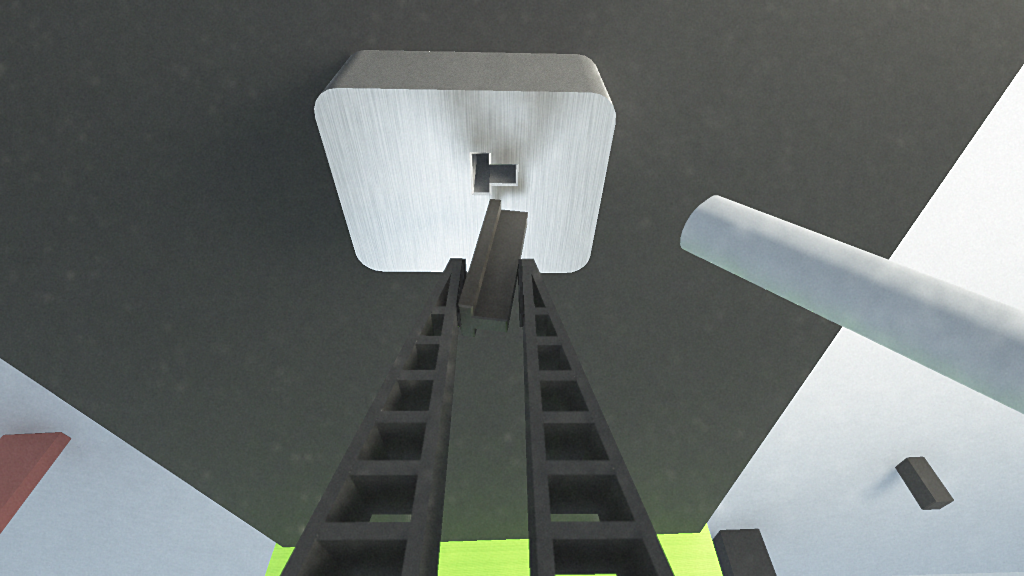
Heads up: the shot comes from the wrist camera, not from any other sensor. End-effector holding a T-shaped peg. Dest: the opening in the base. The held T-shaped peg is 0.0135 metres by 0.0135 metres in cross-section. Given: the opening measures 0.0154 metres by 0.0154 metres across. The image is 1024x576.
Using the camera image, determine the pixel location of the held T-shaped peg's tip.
(509, 215)
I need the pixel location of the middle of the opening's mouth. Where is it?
(494, 175)
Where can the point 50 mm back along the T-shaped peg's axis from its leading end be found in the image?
(483, 322)
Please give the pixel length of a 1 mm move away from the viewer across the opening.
2.5
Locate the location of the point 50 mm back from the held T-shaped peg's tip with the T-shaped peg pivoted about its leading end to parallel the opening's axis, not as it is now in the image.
(509, 321)
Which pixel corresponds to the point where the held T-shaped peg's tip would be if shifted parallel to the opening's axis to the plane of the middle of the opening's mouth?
(509, 202)
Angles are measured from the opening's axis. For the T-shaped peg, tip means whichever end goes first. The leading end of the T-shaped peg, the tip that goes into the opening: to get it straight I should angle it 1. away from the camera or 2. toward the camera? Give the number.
1
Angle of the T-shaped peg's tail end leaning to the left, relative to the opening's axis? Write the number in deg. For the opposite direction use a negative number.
8.4
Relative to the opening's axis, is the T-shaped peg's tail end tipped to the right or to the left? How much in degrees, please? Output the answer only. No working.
Left, 8.4 degrees
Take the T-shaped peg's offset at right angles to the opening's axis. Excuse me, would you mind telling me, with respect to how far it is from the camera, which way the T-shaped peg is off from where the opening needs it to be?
Too far from the camera
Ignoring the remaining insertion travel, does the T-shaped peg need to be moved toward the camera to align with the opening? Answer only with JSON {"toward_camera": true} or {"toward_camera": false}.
{"toward_camera": true}
